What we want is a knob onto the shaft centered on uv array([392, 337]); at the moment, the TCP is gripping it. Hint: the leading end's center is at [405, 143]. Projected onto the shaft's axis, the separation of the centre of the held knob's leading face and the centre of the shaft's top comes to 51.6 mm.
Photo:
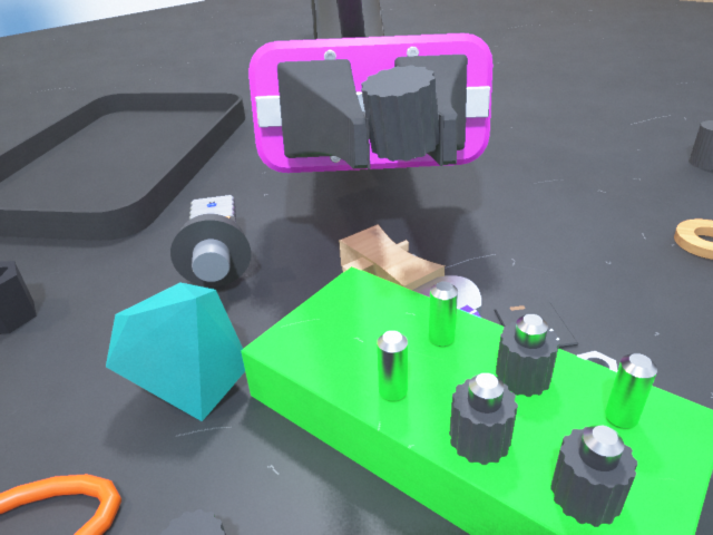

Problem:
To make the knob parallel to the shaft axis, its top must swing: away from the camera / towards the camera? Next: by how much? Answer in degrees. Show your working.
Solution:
If it were straight, the knob would be seen about 68° from end-on
It's seen about 62° from end-on
Its top leans 68 - 62 = 6° towards the camera, so its leading end points away from the camera
=> 6° away
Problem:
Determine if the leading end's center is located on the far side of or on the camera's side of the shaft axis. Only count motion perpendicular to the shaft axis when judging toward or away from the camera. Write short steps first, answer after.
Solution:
Leading end at [405, 143], shaft at [392, 337]
Gap along the axis ≈ 51.6 mm
Pushed straight on, it lands at [404, 312]
Its miss has a component of 24.3 px away from the camera
Scale that way ≈ 2.31 px/mm
Offset = 24.3 / 2.31 = 10.5 mm
=> Far side
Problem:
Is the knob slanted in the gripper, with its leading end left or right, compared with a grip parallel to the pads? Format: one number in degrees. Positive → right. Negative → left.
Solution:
8
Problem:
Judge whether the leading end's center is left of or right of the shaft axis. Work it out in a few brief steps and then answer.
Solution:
Leading end at [405, 143], shaft at [392, 337]
Gap along the axis ≈ 51.6 mm
Pushed straight on, it lands at [404, 312]
Its miss has a component of 12.3 px right
Scale that way ≈ 3.55 px/mm
Offset = 12.3 / 3.55 = 3.5 mm
=> Right
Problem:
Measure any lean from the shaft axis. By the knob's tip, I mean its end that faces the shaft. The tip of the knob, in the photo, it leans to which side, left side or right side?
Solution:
right
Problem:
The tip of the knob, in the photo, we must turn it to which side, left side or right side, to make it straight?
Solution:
left
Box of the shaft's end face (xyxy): [382, 330, 401, 343]
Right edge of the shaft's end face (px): [401, 337]
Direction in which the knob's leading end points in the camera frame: [0.17, 0.75, 0.64]
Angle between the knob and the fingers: 109°
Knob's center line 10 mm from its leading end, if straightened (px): [405, 101]
